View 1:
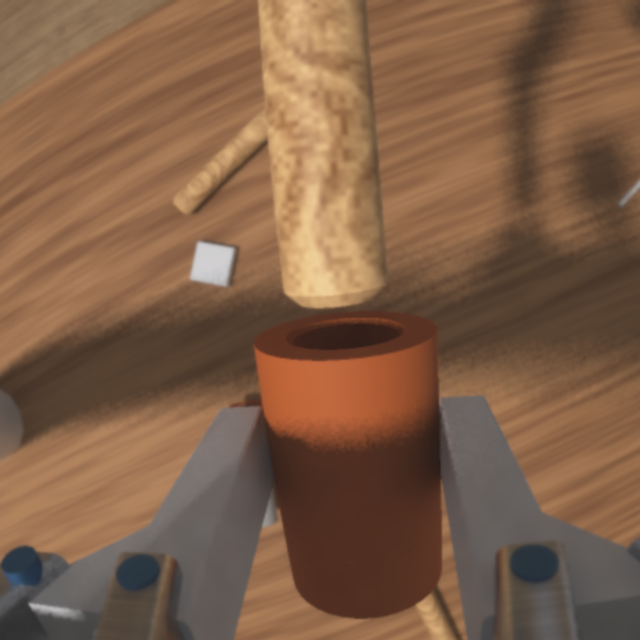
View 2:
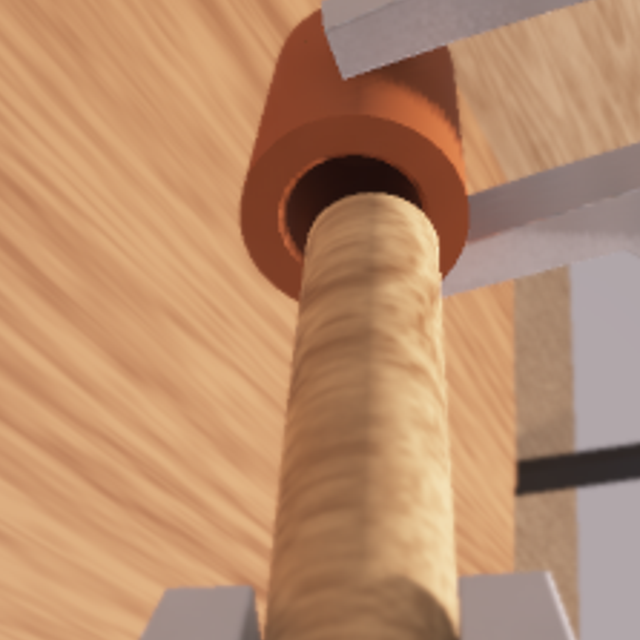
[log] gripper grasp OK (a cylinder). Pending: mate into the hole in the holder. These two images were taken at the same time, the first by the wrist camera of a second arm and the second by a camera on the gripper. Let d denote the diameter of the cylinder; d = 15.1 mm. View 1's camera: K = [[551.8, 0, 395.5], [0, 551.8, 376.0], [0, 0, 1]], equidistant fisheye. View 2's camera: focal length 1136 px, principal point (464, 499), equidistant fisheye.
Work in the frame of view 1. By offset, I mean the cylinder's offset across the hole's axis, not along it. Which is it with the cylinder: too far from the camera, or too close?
Too close to the camera, 2.2 mm.
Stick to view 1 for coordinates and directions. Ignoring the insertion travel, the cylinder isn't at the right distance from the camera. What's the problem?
It's too close to the camera.
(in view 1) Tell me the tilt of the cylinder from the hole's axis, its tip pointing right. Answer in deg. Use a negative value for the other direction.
1
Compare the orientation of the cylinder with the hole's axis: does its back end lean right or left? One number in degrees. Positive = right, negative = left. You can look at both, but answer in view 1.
-1
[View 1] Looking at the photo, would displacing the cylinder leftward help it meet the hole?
No
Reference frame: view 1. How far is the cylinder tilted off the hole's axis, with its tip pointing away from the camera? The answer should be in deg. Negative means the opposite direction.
-1
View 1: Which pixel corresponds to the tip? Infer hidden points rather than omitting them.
(337, 299)
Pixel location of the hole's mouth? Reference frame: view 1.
(345, 332)
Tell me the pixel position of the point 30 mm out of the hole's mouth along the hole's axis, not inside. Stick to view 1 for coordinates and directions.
(331, 129)
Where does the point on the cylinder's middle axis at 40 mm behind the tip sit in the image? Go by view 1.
(313, 25)
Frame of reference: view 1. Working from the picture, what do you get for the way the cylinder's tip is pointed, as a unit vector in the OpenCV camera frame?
[0.07, 0.94, 0.33]
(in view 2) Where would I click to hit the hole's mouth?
(354, 219)
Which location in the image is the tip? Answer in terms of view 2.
(372, 241)
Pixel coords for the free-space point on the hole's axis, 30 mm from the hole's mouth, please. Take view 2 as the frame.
(344, 367)
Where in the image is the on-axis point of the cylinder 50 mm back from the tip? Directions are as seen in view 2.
(363, 563)
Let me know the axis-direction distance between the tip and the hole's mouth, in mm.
5.6 mm
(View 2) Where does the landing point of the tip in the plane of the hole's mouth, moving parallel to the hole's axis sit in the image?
(373, 218)
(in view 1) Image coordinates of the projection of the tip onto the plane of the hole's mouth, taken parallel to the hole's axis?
(340, 336)
